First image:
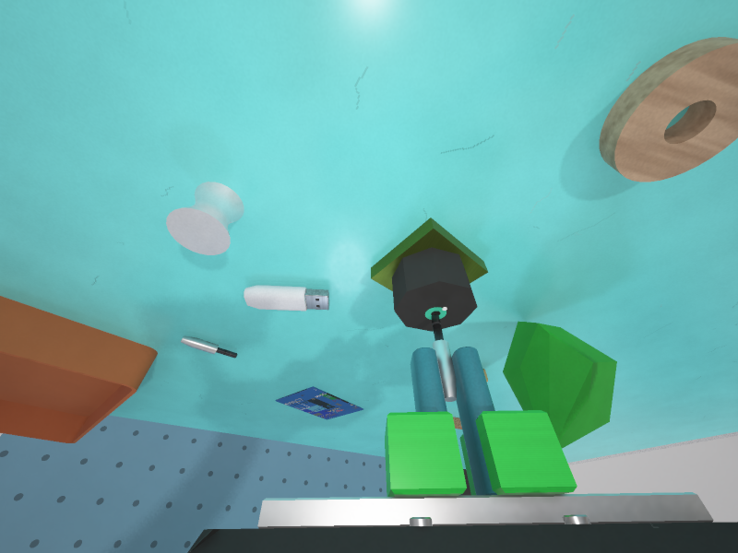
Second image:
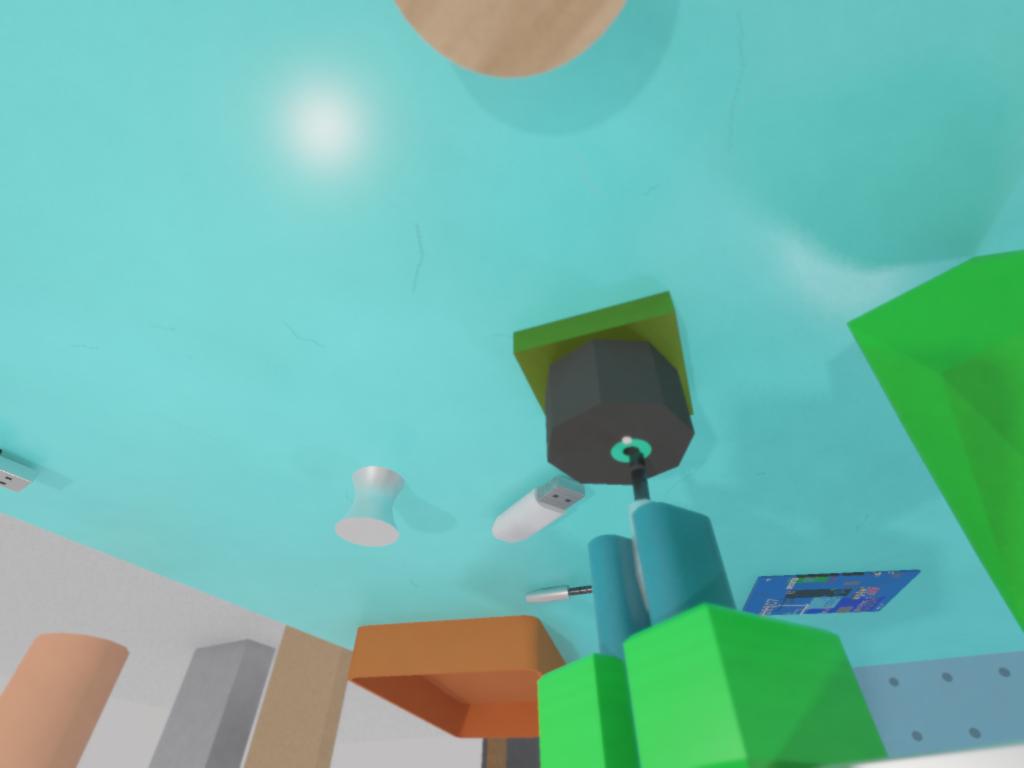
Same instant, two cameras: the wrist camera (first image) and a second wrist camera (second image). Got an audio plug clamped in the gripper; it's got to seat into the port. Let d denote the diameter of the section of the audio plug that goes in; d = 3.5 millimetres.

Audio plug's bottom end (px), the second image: x=635, y=453
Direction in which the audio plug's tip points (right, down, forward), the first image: [0.02, -0.71, 0.71]
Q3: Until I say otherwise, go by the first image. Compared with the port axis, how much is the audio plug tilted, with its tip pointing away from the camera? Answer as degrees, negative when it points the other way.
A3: 2
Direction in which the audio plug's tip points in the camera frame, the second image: [0.04, -0.74, 0.67]
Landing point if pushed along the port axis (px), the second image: x=635, y=453
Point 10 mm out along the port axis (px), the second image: x=637, y=488
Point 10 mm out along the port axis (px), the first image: x=439, y=333
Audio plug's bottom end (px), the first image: x=435, y=316
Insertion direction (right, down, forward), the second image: [0.02, -0.74, 0.67]
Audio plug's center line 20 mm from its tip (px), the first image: x=442, y=358
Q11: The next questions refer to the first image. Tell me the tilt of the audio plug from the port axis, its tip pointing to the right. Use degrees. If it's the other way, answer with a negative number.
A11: 0
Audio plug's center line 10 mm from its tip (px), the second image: x=641, y=491
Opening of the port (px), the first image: x=435, y=313
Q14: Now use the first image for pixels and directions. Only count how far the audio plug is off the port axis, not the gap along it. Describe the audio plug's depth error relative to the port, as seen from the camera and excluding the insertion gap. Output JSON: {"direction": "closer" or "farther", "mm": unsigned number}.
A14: {"direction": "farther", "mm": 1.4}
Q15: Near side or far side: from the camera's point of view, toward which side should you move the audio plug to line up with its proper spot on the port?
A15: Near side
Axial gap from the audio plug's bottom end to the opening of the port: 0.2 mm
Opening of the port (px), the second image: x=631, y=451
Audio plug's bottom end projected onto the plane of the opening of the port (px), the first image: x=434, y=315
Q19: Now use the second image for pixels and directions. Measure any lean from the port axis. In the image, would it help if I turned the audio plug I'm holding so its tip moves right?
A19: No
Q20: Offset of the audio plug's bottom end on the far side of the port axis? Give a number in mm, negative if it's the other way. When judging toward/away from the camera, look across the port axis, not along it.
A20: 1.1
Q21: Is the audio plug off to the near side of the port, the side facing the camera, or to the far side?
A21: far
